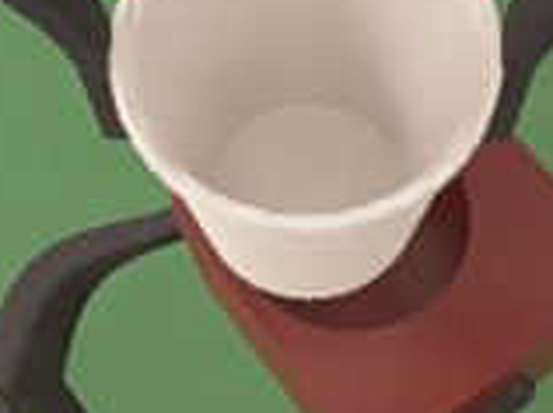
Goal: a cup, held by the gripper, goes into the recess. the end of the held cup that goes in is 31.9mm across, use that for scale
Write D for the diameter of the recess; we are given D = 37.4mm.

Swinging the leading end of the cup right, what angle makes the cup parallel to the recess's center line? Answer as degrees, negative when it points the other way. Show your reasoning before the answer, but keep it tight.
Leading end at x=309, y=198
30 mm back along its center line: x=307, y=87
If it were straight, that would be at x=294, y=87
The difference has a component of 12.8 px right
At about 8.2 px/mm, that's 12.8 / 8.2 = 1.6 mm
Its tail end leans asin(1.6 / 30) = 3° that way, so its leading end points left
So: 3
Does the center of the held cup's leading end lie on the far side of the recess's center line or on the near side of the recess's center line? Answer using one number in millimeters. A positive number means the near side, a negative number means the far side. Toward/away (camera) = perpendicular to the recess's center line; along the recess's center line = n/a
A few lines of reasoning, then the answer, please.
Leading end at x=309, y=198, recess at x=352, y=219
Gap along the axis ≈ 10.4 mm
Pushed straight in, it lands at x=313, y=227
Its miss has a component of 3.6 px to the near side
Scale that way ≈ 5.81 px/mm
Offset = 3.6 / 5.81 = 0.6 mm
So: 0.6
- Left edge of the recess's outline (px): x=236, y=231
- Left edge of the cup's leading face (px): x=202, y=206
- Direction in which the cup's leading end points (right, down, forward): [-0.01, 0.25, 0.97]
